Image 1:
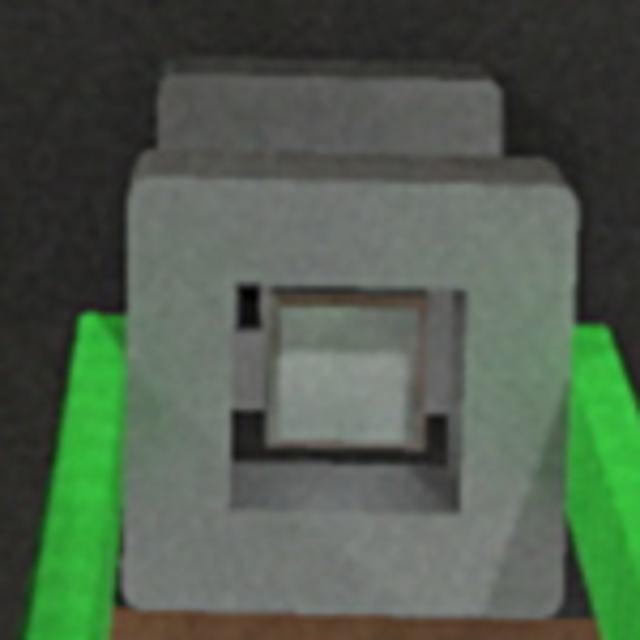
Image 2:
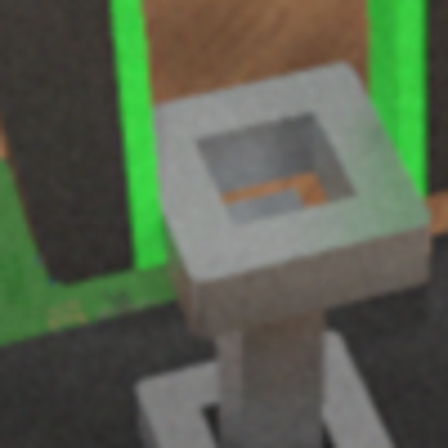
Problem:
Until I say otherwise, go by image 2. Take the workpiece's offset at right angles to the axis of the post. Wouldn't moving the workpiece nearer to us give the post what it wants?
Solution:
No
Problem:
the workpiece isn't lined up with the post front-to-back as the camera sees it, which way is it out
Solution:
forward, toward the camera
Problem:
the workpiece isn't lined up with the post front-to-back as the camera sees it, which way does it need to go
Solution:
back, away from the camera
